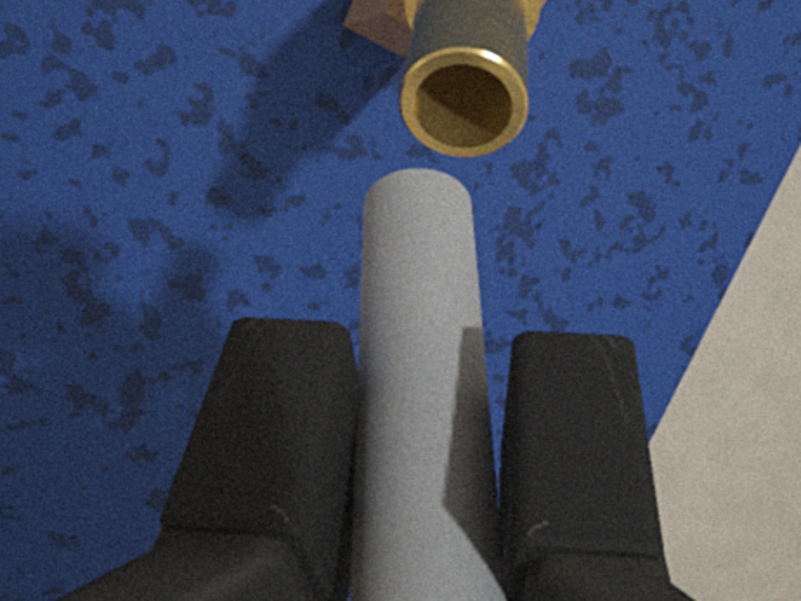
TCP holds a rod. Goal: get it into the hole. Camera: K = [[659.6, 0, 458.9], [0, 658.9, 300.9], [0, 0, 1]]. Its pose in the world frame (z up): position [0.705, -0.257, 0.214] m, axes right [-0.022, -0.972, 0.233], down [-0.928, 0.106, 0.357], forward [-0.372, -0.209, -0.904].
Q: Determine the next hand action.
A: Swing the rod's rear end 7° left and 2° towards the camera, pivoting on its tip. Move the rod 4.2 mm right and 2.6 mm towards the camera. Then guide it straight in.
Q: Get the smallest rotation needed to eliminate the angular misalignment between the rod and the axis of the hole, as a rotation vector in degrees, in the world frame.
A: [-6, 2, -4]
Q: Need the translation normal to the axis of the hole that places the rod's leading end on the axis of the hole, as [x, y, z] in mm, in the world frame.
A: [1.6, -4.1, 2.3]
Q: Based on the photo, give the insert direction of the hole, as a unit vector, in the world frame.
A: [0.50, -0.27, -0.82]
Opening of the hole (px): (462, 108)
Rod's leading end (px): (417, 207)
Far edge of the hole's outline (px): (457, 147)
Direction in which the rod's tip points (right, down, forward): [-0.06, -0.82, 0.57]
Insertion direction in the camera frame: [0.06, -0.79, 0.61]
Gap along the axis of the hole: 16.8 mm
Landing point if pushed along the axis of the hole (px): (429, 120)
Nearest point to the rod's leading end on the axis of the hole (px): (454, 196)
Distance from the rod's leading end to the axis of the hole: 4.9 mm
